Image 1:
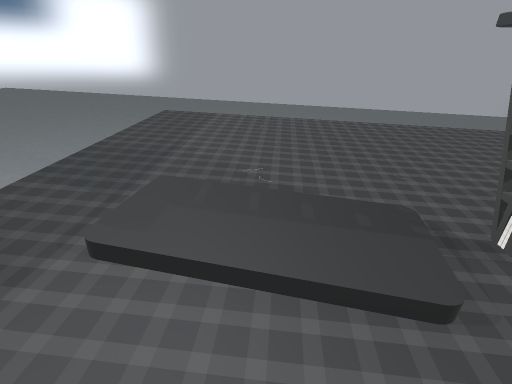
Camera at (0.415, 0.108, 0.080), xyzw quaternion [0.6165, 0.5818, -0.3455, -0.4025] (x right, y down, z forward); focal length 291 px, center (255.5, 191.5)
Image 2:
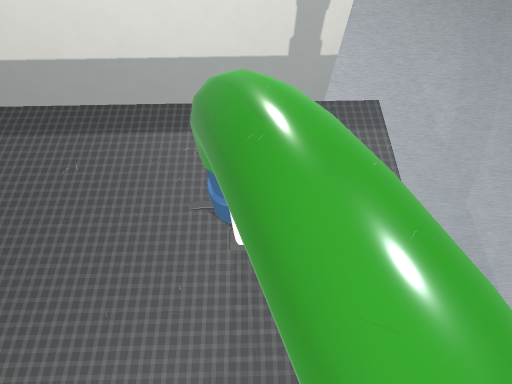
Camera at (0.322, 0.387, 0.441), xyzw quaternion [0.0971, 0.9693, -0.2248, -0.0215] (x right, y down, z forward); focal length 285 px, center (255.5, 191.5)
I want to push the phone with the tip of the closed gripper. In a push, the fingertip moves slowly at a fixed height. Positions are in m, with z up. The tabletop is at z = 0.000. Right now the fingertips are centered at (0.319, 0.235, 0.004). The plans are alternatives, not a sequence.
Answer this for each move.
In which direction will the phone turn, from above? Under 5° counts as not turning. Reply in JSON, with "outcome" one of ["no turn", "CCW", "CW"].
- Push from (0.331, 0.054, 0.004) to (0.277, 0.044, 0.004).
{"outcome": "CW"}
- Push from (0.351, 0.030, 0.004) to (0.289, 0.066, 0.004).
{"outcome": "CW"}
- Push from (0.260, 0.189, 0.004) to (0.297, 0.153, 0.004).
{"outcome": "CW"}
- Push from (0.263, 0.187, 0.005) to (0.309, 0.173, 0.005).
{"outcome": "CW"}
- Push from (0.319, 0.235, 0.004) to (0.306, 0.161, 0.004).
{"outcome": "no turn"}
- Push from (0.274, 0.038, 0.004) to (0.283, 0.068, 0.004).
{"outcome": "no turn"}
